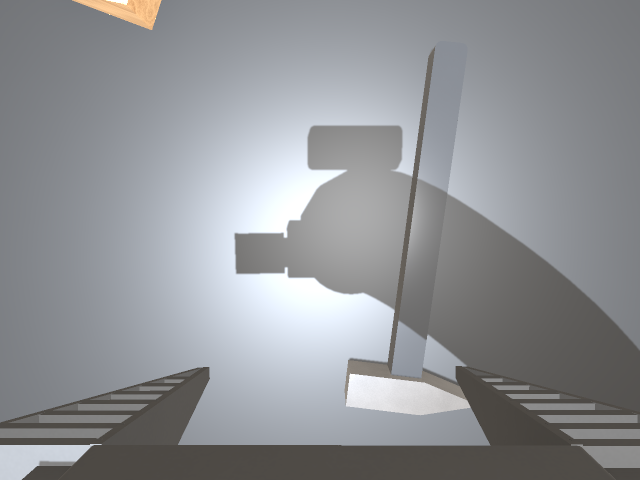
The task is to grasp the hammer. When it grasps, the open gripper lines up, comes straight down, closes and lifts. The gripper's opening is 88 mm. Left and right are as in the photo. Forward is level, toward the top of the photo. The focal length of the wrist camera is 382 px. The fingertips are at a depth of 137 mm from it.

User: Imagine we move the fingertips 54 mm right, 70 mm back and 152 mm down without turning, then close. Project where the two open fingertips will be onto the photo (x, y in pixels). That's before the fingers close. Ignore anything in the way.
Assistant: (343, 376) and (459, 376)

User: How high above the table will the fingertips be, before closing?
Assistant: 9 mm

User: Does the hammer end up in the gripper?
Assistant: Yes

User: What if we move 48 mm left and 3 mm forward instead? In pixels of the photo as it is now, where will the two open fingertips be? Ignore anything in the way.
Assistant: (79, 364) and (321, 363)

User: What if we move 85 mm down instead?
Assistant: (255, 310) and (407, 309)
